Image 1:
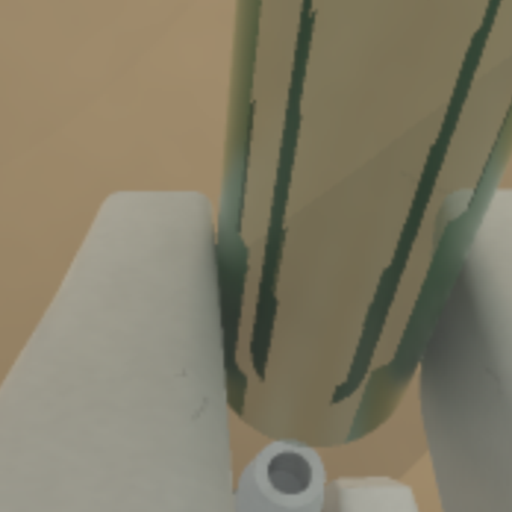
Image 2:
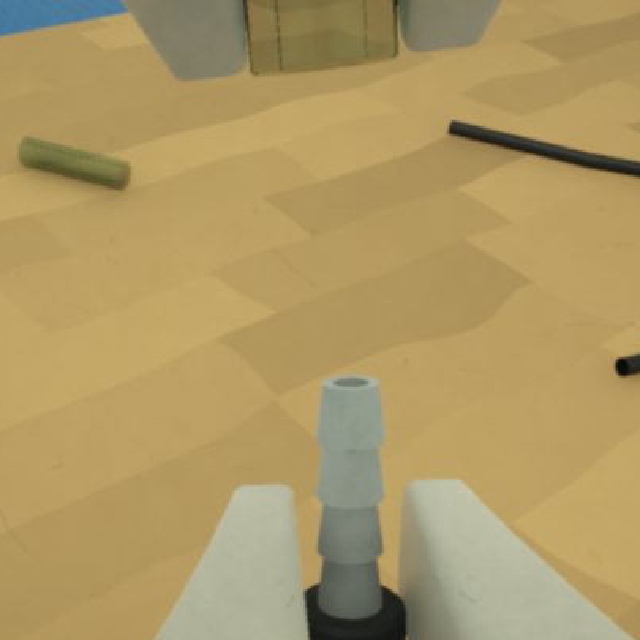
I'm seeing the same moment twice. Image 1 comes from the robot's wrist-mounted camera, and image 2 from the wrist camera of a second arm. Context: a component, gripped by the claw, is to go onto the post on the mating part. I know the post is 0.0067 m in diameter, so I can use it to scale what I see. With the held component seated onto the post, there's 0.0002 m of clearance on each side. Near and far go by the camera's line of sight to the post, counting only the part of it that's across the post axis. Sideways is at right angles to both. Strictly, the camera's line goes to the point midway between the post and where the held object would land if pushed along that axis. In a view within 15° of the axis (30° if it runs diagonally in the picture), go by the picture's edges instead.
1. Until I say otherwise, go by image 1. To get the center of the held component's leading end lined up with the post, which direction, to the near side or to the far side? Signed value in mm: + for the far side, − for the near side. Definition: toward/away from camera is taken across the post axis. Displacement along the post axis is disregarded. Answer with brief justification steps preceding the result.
Image 1: leading end at (310, 350), post at (289, 473)
Image 2: leading end at (323, 67), post at (351, 382)
Let g be the gap along the axis, d the offset away from image 1's camera, and s the offset to the right in image 1
s ≈ -1.9 mm
In image 1 it looks 7.1 mm out along the axis: 0.32 g + 0.95 d + 0.02 s = 7.1
In image 2 it looks 25.8 mm out along the axis: 0.96 g + 0.25 d - 0.1 s = 25.8
Solving: g = 27.1 mm, d = -1.6 mm
Answer: 1.6

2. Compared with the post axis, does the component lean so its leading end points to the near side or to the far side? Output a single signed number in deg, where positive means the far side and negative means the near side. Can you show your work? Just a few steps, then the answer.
Leading end at (310, 350)
30 mm back along its center line: (369, 116)
If it were straight, that would be at (410, 100)
The difference has a component of 29.6 px to the near side
At about 19.96 px/mm, that's 29.6 / 19.96 = 1.5 mm
Its back end leans asin(1.5 / 30) = 3° that way, so its leading end points to the far side
Answer: 3
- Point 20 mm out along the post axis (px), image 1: (331, 381)
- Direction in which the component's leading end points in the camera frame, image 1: [0.06, 0.43, 0.90]
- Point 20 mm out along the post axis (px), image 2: (352, 155)
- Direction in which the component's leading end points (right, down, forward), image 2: [0.11, 0.92, 0.38]
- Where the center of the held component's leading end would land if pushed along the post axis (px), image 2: (325, 384)
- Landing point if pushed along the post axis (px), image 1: (258, 479)
